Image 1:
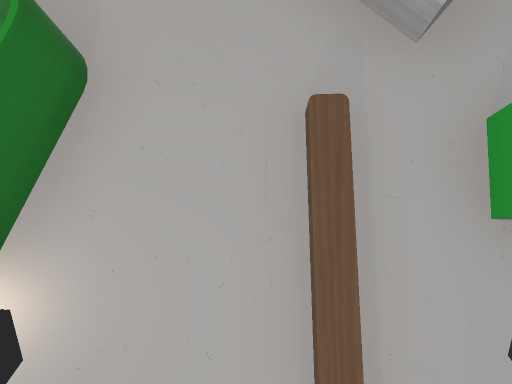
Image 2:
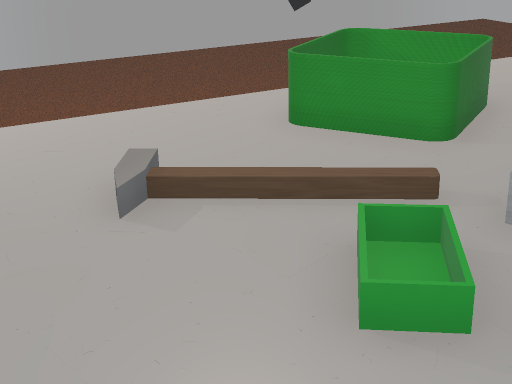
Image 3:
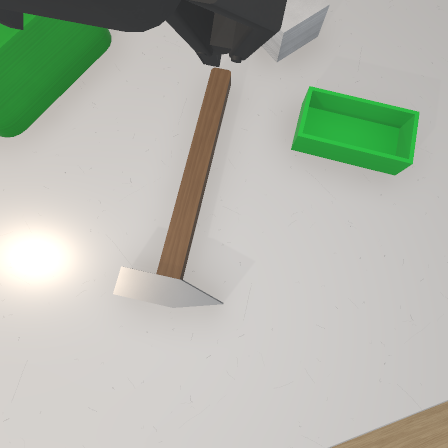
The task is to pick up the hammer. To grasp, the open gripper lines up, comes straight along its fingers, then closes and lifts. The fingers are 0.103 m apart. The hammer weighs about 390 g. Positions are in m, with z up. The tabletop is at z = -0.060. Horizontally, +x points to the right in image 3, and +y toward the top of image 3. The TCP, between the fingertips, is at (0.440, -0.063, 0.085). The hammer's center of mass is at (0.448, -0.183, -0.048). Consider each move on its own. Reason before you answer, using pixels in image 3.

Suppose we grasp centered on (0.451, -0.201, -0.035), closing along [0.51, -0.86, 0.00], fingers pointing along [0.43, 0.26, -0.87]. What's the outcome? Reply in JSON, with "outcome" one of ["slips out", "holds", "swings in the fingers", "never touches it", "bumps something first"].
Open fingertips: (138, 240) and (196, 346)
Their height above the table: 0.025 m
Way in: clear.
The fingers overlap it by 0.003 m from their tips.
They meet a corner or a slope.
That's too steep for friction to hold.
Answer: {"outcome": "slips out"}

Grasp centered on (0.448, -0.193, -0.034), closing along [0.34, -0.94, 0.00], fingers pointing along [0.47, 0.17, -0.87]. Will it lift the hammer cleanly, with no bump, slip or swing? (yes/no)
Open fingertips: (146, 227) and (181, 343)
Their height above the table: 0.026 m
Way in: clear.
The fingers overlap it by 0.001 m from their tips.
They meet a corner or a slope.
That's too steep for friction to hold.
Answer: no

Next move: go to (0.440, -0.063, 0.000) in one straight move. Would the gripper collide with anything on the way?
Path of the gripper's tip: (113, 33) to (152, 124)
Height above the table: 0.145 m to 0.060 m
Nothing is in the way.
Answer: No
